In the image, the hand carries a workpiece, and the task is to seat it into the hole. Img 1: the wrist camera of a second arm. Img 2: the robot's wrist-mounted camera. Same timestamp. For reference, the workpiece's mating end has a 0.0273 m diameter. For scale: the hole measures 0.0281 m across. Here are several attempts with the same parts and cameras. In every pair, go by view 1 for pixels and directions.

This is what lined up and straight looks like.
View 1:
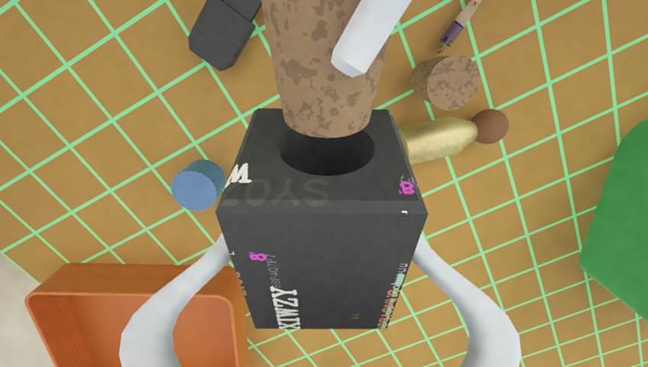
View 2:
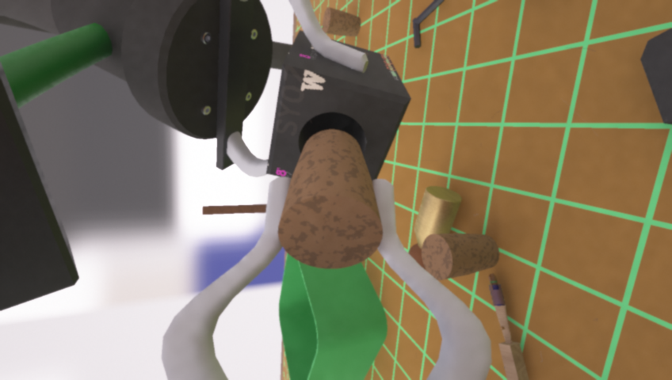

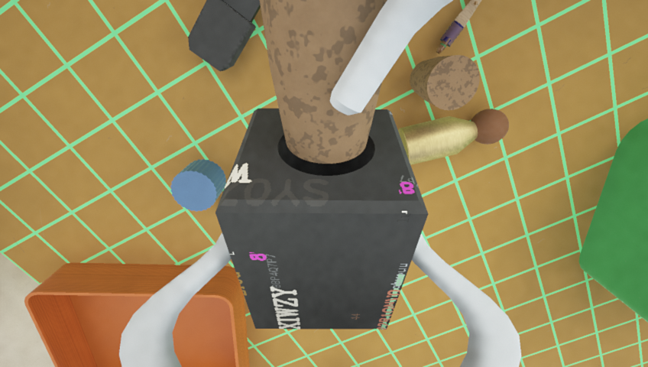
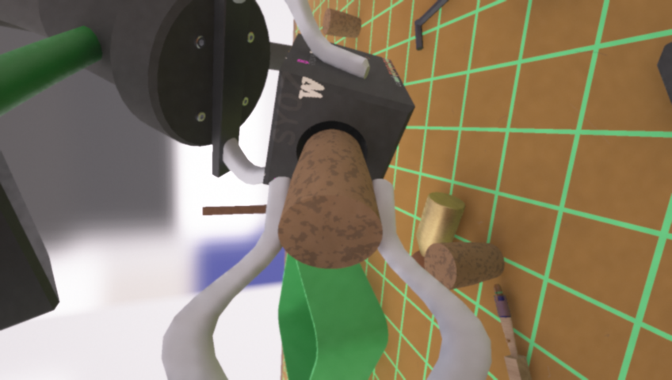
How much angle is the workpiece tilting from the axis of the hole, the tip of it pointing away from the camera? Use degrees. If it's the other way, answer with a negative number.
0
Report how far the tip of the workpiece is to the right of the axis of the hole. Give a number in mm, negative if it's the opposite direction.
0.0
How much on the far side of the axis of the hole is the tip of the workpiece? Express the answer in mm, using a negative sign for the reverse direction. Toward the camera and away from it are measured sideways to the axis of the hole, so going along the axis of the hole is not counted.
0.1
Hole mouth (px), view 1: (326, 144)
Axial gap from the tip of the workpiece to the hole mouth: 1.9 mm

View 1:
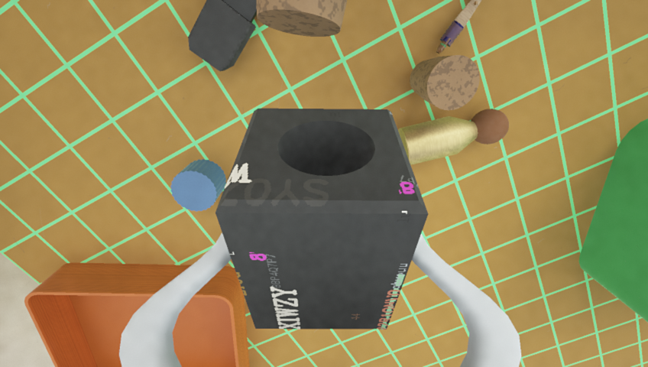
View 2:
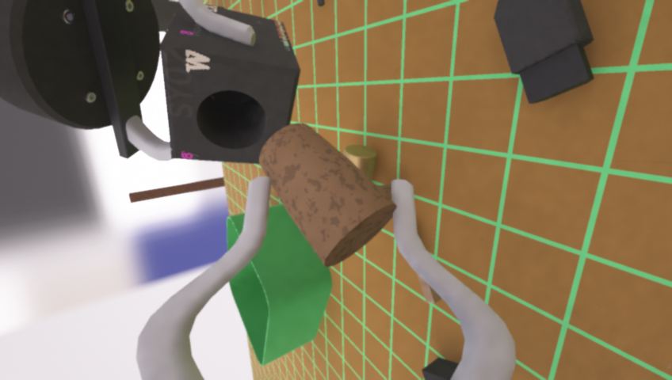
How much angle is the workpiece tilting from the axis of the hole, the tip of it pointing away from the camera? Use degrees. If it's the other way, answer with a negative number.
-28
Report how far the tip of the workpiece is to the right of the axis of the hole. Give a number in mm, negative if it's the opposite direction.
-7.1
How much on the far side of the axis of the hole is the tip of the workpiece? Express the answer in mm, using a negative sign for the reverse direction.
18.7
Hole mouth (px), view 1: (326, 144)
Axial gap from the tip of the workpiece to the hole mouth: 27.0 mm

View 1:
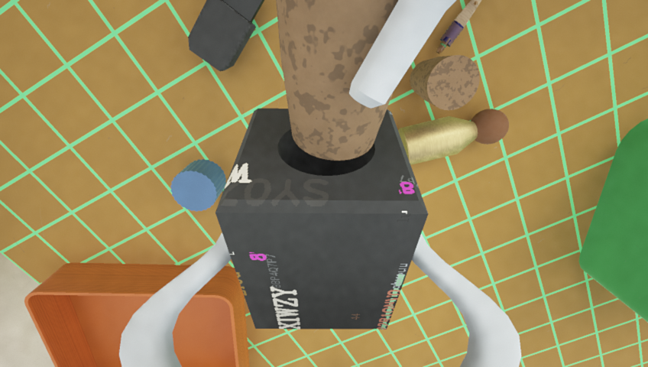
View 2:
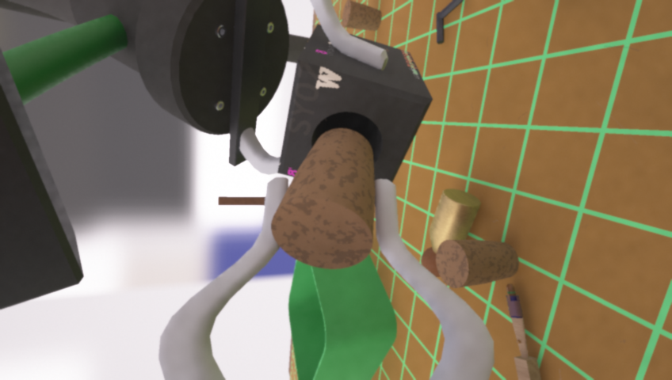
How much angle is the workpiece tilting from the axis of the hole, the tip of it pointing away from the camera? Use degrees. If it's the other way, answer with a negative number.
5
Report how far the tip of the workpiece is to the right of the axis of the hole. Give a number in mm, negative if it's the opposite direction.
1.9
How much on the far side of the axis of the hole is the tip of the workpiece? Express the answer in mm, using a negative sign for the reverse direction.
-0.7
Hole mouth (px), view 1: (326, 144)
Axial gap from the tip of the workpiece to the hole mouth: 4.6 mm
